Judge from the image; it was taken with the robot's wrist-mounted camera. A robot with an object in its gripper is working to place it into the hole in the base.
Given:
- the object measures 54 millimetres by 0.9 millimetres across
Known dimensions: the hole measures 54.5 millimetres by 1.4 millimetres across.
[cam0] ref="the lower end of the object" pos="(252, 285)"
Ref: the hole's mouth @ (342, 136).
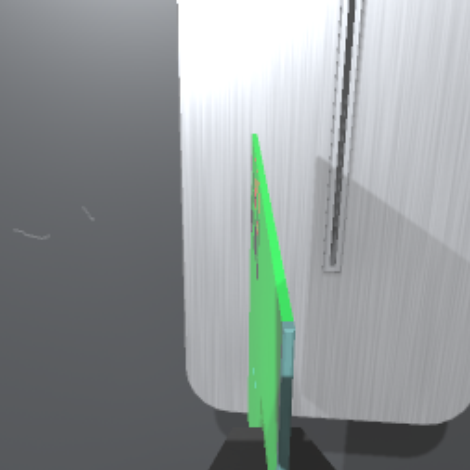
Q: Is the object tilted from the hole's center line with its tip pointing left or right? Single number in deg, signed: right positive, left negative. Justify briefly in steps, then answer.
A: Tip at (252, 285)
50 mm back along its center line: (262, 413)
If it were straight, that would be at (212, 408)
The difference has a component of 49.3 px right
At about 7.54 px/mm, that's 49.3 / 7.54 = 6.5 mm
Its back end leans asin(6.5 / 50) = 7° that way, so its tip points left
Answer: -7
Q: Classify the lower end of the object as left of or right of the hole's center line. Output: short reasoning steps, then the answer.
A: Tip at (252, 285), hole at (342, 136)
Gap along the axis ≈ 28.3 mm
Pushed straight in, it lands at (265, 243)
Its miss has a component of 71.5 px left
Scale that way ≈ 4.71 px/mm
Offset = 71.5 / 4.71 = 15.2 mm
Answer: Left
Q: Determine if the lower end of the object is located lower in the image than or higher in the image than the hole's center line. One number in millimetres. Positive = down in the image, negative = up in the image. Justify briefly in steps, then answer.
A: Tip at (252, 285), hole at (342, 136)
Gap along the axis ≈ 28.3 mm
Pushed straight in, it lands at (265, 243)
Its miss has a component of 108.7 px down in the image
Scale that way ≈ 4.82 px/mm
Offset = 108.7 / 4.82 = 22.6 mm
Answer: 22.6
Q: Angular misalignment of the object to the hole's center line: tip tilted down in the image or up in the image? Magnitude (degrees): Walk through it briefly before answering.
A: Tip at (252, 285)
50 mm back along its center line: (262, 413)
If it were straight, that would be at (212, 408)
The difference has a component of 3.8 px down in the image
At about 6.68 px/mm, that's 3.8 / 6.68 = 0.6 mm
Its back end leans asin(0.6 / 50) = 1° that way, so its tip points up in the image
Answer: 1° up
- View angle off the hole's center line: 8°
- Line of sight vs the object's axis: 20°
